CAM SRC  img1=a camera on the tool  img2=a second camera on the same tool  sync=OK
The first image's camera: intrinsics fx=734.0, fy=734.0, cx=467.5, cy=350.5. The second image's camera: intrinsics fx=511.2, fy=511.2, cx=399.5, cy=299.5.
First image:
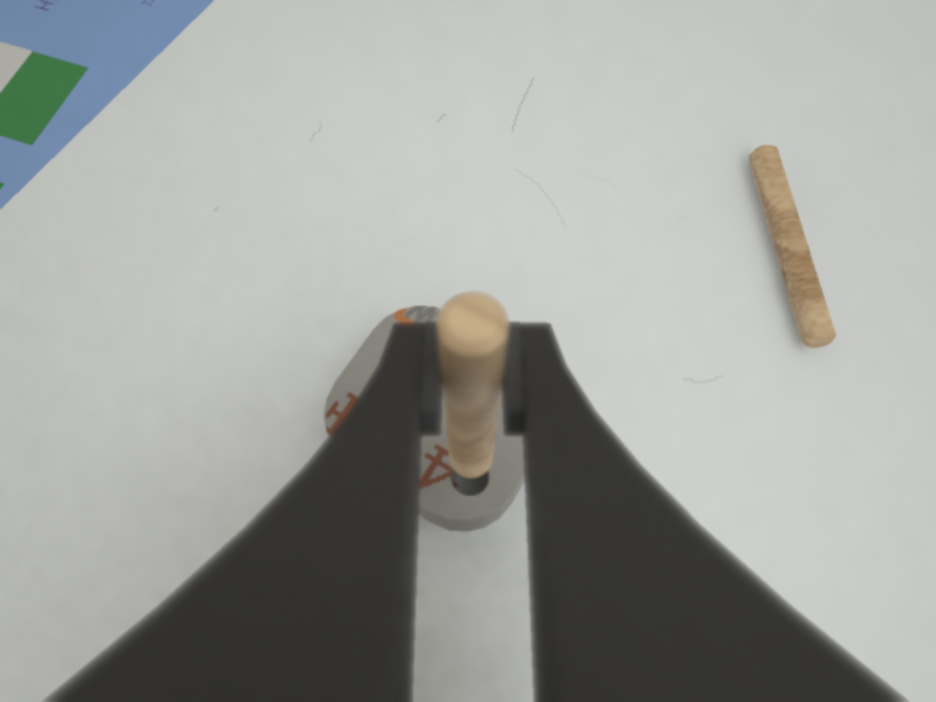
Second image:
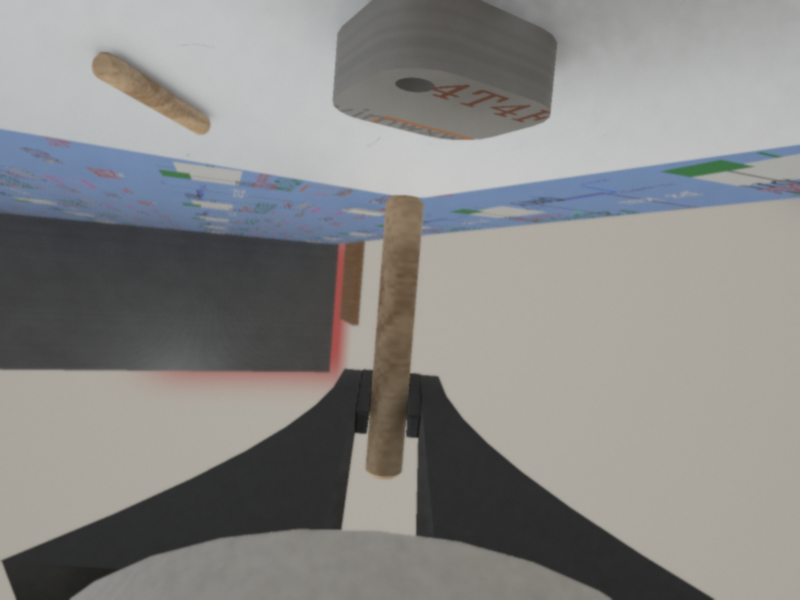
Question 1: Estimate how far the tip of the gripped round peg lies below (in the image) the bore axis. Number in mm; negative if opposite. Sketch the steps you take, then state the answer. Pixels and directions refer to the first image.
Tip at (470, 458), bore at (470, 476)
Gap along the axis ≈ 21.9 mm
Pushed straight in, it lands at (470, 486)
Its miss has a component of 10.2 px down in the image
Scale that way ≈ 4.98 px/mm
Offset = 10.2 / 4.98 = 2.0 mm
=> 2.0
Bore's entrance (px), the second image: (414, 85)
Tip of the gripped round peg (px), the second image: (405, 197)
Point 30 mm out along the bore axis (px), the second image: (402, 239)
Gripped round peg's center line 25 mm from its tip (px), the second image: (395, 325)
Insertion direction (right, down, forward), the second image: [0.08, -1.00, -0.06]
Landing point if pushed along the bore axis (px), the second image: (414, 81)
